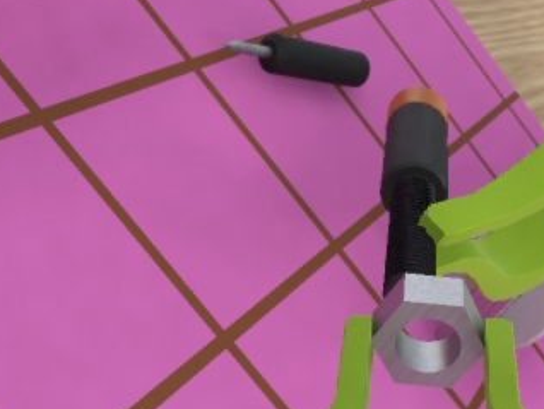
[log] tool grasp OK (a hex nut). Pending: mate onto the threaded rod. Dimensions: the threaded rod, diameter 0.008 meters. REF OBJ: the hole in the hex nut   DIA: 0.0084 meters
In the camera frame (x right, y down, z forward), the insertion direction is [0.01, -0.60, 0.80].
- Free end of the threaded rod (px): (409, 295)
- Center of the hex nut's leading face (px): (428, 316)
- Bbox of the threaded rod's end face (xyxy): [382, 273, 435, 317]
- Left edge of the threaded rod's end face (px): (382, 294)
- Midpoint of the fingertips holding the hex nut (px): (428, 330)
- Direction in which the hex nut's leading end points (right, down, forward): [0.01, -0.59, 0.81]
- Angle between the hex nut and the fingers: 0.8 degrees
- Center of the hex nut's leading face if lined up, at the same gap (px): (407, 344)
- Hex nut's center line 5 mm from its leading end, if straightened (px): (428, 338)
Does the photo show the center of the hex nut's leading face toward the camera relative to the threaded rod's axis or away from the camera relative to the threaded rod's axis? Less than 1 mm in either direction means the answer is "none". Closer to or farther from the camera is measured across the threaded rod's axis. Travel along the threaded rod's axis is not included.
Toward
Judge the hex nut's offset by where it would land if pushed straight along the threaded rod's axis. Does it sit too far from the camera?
No.
